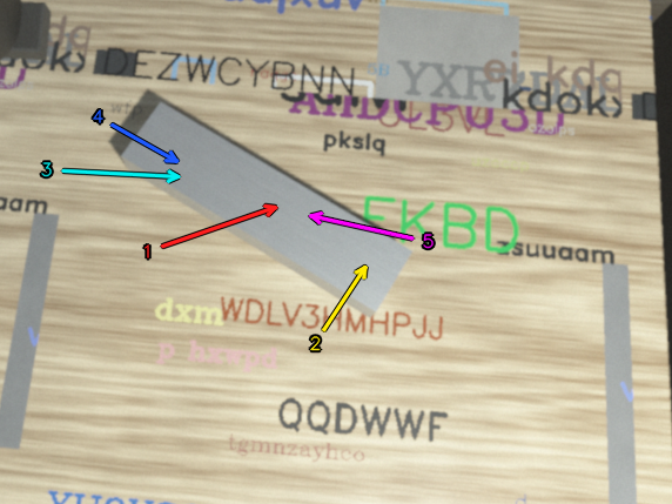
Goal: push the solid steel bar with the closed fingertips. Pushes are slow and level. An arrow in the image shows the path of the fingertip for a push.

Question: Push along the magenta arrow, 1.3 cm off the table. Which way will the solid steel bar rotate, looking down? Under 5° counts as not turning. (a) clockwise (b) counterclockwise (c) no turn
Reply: a
